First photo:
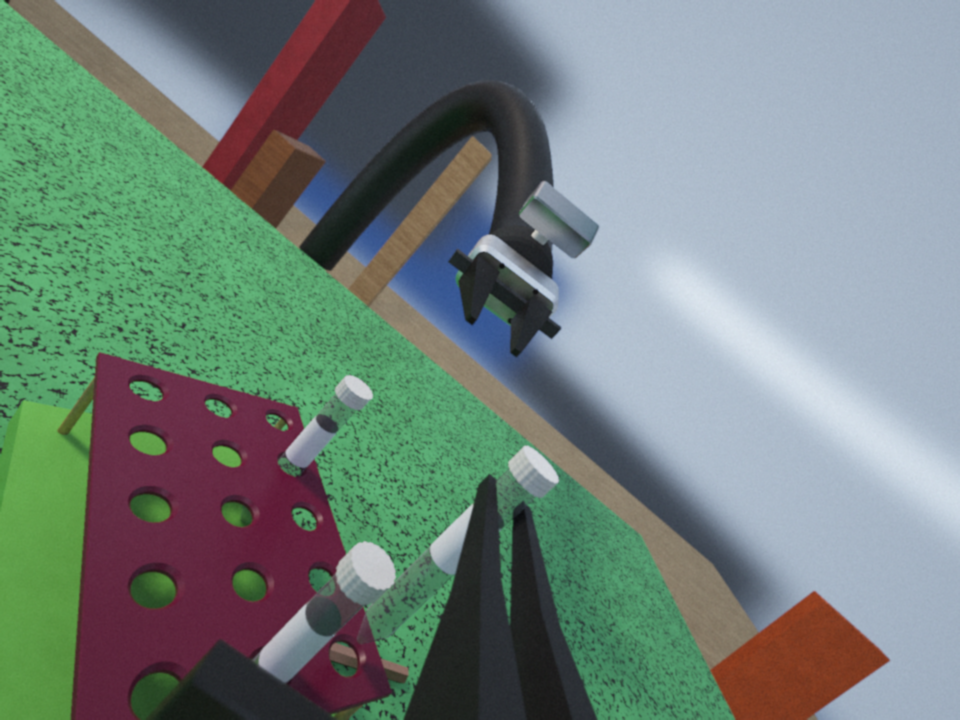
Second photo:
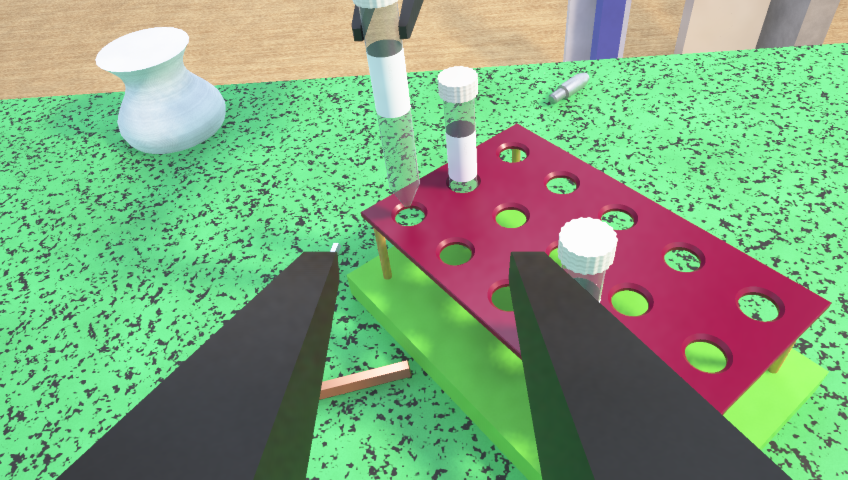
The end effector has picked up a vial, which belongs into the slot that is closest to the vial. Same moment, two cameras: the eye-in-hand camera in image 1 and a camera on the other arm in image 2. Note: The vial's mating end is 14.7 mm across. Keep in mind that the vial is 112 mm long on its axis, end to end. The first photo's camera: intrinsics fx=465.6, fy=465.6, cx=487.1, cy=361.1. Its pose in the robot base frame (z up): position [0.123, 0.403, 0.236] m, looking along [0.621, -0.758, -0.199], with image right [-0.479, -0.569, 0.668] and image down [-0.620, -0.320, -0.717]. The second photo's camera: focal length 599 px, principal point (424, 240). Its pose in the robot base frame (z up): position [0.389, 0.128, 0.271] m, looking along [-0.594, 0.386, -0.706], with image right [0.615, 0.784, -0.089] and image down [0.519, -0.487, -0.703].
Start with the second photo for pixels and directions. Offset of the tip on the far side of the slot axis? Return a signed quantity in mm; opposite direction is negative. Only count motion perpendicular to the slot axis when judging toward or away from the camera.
-2.2
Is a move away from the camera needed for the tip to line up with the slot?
Yes
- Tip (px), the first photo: (360, 639)
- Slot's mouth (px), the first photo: (347, 655)
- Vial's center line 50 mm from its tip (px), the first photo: (435, 566)
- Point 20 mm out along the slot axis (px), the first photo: (376, 627)
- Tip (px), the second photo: (407, 204)
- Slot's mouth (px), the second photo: (409, 213)
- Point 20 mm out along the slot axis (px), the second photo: (404, 182)
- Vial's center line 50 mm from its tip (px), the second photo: (394, 119)
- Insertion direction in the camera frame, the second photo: [0.09, 0.70, 0.71]
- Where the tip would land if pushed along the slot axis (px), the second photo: (409, 216)
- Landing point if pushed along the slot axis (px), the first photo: (349, 651)
